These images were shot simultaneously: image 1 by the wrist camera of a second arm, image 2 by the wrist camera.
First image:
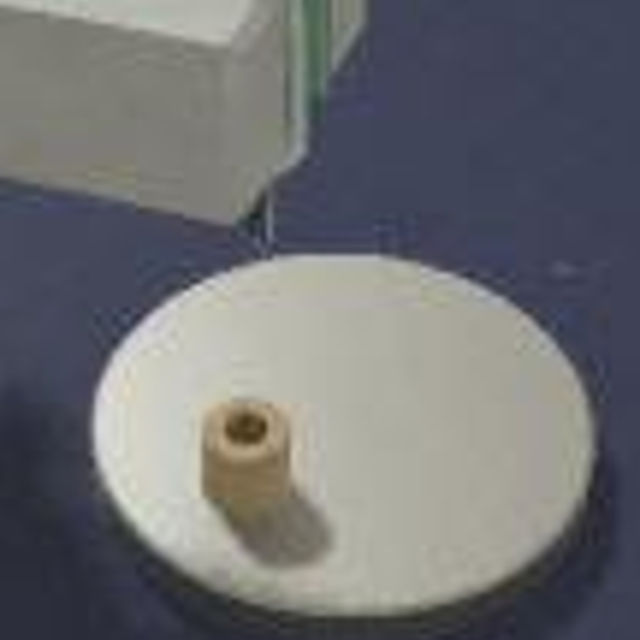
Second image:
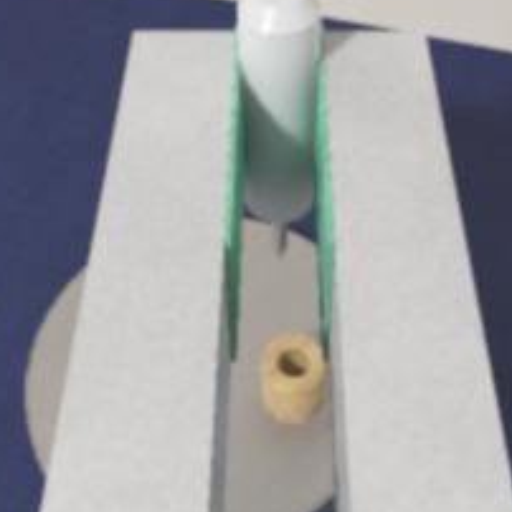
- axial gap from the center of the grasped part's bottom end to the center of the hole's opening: 25.4 mm
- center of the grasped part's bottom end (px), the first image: (262, 254)
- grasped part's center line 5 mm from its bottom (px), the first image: (261, 219)
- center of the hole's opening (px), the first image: (246, 427)
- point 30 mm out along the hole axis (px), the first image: (244, 234)
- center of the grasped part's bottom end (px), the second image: (279, 259)
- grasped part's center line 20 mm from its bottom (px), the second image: (279, 170)
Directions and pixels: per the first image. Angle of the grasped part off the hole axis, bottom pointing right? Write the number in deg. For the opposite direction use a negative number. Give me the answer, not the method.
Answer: 1
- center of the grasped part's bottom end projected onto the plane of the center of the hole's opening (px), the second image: (279, 355)
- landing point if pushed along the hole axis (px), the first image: (262, 415)
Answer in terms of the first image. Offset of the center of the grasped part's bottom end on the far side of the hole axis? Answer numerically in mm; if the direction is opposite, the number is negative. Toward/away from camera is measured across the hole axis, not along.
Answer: 1.9
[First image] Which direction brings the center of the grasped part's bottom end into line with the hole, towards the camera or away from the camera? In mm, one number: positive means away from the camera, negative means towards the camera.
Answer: -1.9
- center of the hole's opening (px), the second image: (294, 360)
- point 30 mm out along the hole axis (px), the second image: (296, 245)
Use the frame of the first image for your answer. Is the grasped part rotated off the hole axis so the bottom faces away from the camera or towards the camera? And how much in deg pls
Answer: 1° towards
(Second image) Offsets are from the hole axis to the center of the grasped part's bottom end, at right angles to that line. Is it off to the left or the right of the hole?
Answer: left
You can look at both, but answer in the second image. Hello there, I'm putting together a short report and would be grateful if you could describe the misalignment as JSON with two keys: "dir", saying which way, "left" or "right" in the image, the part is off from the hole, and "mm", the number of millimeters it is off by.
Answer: {"dir": "left", "mm": 2.5}
